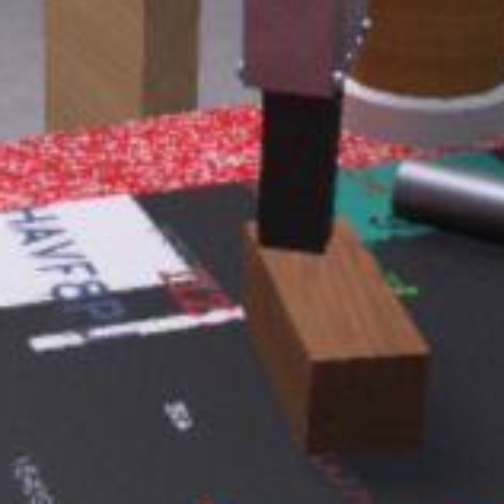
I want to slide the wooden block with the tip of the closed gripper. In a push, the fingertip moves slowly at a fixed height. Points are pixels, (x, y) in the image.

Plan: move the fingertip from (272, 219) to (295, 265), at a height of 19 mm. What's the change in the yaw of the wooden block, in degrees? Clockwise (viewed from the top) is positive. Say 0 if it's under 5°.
0
